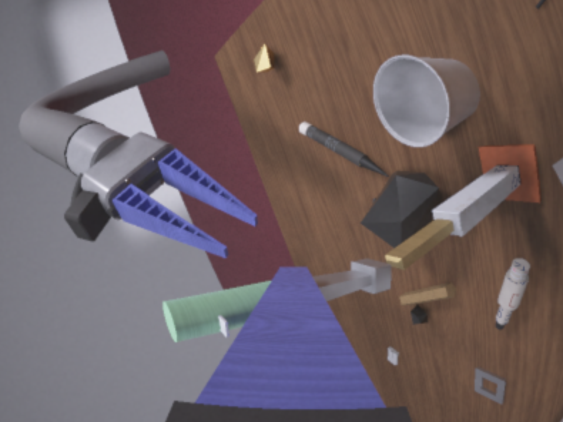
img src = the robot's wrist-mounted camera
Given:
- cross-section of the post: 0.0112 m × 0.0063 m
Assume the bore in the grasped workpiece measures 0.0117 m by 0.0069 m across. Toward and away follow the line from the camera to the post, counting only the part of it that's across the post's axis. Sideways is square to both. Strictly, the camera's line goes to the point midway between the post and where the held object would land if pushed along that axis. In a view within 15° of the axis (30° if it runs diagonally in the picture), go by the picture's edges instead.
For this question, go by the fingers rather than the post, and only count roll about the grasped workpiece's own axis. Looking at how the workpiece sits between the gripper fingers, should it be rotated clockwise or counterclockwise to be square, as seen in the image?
Clockwise

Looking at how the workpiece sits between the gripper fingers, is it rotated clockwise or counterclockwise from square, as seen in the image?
Counterclockwise

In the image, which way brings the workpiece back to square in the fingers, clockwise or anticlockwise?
clockwise

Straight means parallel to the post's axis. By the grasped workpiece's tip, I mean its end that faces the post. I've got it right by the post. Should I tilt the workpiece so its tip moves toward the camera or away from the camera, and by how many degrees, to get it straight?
Tip toward the camera, 11°

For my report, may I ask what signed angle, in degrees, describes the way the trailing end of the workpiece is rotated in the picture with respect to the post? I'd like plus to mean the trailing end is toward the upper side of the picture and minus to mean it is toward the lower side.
+15°
